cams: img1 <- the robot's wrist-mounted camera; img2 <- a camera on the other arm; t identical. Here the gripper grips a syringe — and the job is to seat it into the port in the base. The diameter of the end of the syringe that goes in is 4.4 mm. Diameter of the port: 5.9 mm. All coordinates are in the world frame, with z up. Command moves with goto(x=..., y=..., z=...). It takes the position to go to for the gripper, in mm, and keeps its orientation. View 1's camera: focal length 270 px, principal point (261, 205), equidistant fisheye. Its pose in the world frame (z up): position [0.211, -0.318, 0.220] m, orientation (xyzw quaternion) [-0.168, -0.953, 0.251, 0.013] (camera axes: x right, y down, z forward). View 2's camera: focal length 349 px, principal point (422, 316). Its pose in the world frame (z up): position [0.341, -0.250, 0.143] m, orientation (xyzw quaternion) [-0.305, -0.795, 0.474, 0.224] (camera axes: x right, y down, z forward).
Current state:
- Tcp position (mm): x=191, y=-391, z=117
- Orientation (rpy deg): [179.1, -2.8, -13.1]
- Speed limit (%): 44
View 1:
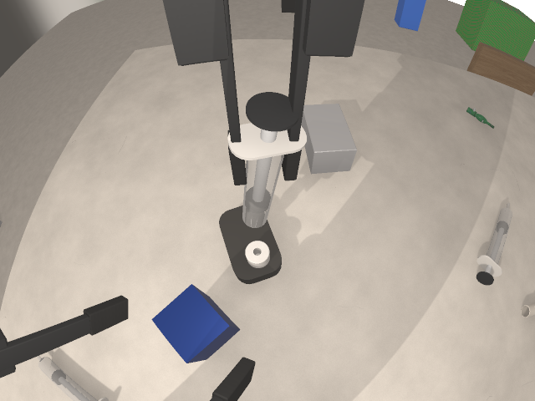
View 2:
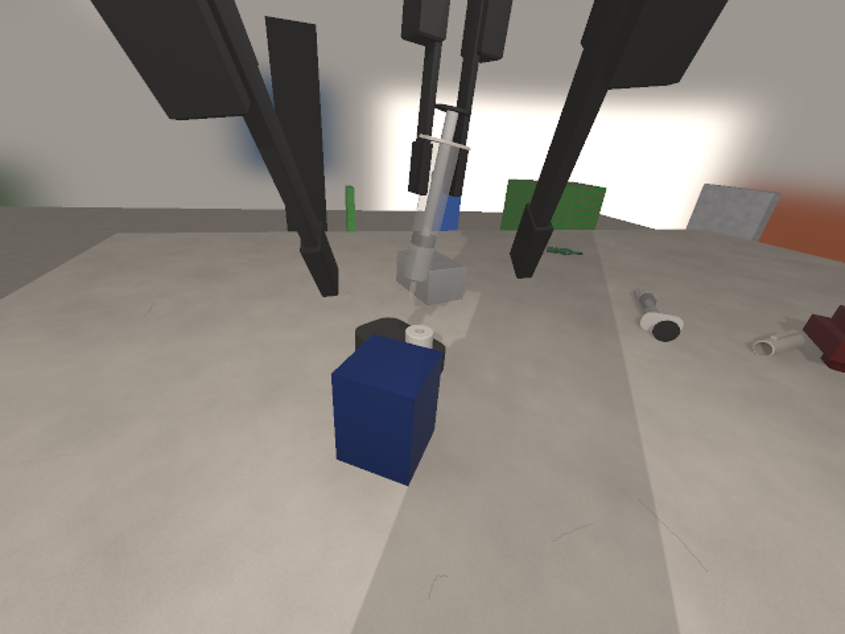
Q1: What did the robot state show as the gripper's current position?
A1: x=191, y=-391, z=117
